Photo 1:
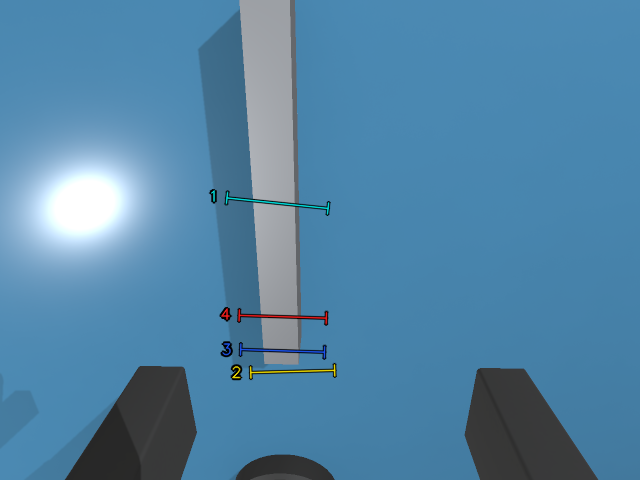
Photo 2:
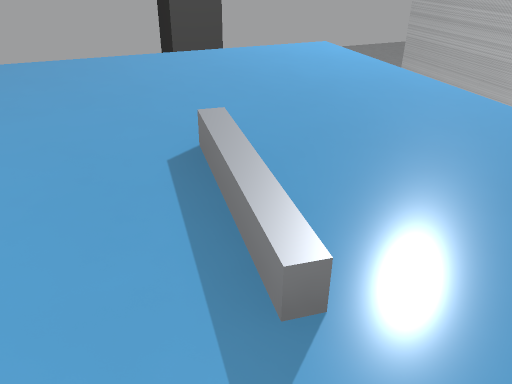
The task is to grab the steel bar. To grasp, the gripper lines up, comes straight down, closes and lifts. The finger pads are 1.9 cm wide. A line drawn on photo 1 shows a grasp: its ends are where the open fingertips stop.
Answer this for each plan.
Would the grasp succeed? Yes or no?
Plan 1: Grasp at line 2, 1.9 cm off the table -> No
